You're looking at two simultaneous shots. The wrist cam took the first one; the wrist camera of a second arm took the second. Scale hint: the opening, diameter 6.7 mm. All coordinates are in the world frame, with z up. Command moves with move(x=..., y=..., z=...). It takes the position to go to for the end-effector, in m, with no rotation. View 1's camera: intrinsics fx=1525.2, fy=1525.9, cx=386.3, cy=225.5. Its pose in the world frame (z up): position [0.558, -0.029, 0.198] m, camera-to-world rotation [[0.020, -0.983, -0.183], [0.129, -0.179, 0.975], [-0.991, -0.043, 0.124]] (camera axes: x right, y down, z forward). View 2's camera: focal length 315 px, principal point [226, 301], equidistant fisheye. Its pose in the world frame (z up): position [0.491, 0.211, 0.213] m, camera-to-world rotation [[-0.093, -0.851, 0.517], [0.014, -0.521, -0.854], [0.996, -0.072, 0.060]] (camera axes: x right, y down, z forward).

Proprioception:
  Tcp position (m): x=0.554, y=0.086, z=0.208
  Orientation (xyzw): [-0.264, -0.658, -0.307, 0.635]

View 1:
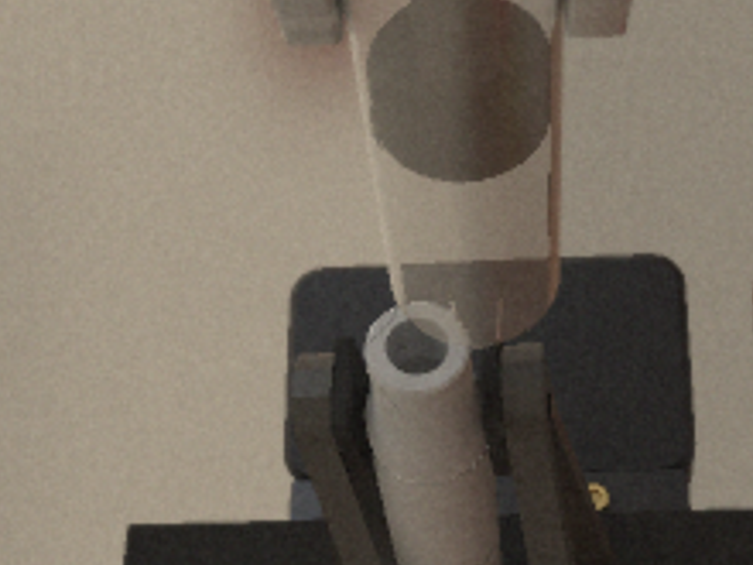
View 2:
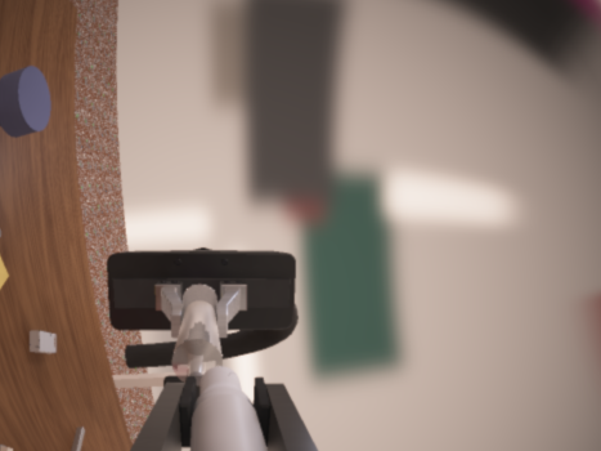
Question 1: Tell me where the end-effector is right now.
x=0.554, y=0.086, z=0.208
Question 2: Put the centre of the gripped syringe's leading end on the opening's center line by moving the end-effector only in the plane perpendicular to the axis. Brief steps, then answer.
Now at x=0.554, y=0.086, z=0.208
Move by x=-0.001, y=-0.001, z=0.007
x: 0.554 - 0.001 = 0.553
y: 0.086 - 0.001 = 0.085
z: 0.208 + 0.007 = 0.215
Answer: move(x=0.553, y=0.085, z=0.215)
